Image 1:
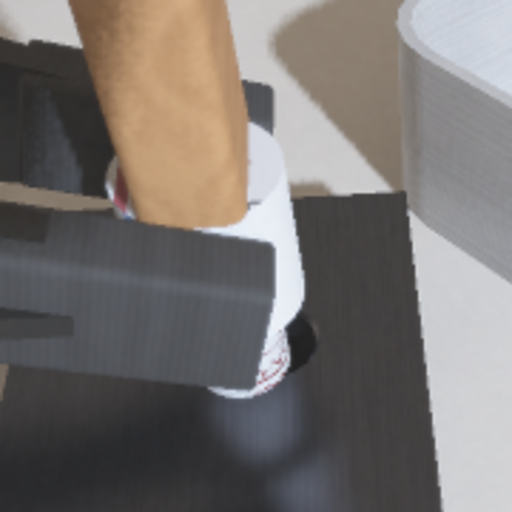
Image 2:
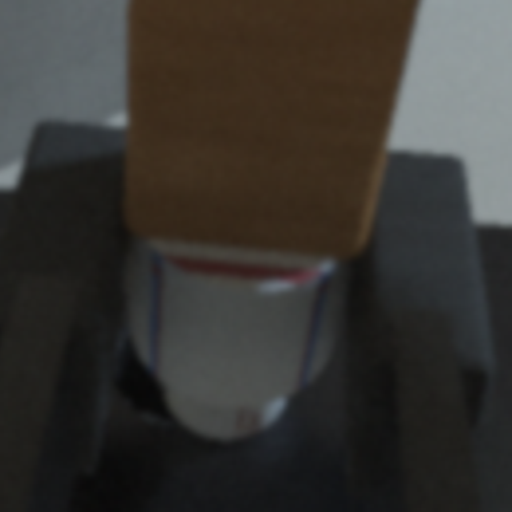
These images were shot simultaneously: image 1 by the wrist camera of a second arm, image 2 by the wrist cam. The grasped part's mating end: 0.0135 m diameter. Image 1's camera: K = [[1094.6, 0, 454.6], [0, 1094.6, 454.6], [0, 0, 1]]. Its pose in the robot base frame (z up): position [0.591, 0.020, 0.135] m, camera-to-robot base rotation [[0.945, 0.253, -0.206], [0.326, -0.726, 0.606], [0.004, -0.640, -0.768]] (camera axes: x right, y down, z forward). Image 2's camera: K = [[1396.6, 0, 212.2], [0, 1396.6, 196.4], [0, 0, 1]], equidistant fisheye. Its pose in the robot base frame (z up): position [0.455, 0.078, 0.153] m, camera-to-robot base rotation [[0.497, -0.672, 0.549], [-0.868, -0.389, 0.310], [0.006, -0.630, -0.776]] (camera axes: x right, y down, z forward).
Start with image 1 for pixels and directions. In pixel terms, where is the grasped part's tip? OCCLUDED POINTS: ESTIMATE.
(244, 364)
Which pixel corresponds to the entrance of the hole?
(265, 340)
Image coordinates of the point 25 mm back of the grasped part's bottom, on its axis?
(211, 233)
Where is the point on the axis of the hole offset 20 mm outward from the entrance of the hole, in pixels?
(246, 233)
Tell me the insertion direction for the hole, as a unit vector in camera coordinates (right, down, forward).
[0.00, 0.64, 0.77]
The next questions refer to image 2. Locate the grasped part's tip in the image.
(225, 387)
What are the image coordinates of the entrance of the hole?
(181, 363)
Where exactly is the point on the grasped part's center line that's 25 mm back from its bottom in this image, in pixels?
(240, 257)
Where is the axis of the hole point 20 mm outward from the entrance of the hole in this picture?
(178, 257)
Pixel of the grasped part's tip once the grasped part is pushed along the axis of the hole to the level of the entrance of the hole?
(224, 389)
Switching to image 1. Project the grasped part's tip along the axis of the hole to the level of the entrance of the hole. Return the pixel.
(244, 366)
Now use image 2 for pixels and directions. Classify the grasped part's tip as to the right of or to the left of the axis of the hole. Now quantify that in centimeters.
0.5 cm right
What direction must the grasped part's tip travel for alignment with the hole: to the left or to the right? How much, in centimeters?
0.5 cm left
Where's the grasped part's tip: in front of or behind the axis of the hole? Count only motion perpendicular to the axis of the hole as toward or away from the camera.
In front
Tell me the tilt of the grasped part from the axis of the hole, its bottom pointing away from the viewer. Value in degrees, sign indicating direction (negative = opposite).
+1
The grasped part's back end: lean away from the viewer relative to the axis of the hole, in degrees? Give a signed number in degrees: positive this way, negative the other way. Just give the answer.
-1
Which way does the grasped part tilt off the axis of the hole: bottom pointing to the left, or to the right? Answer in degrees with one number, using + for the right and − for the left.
-3
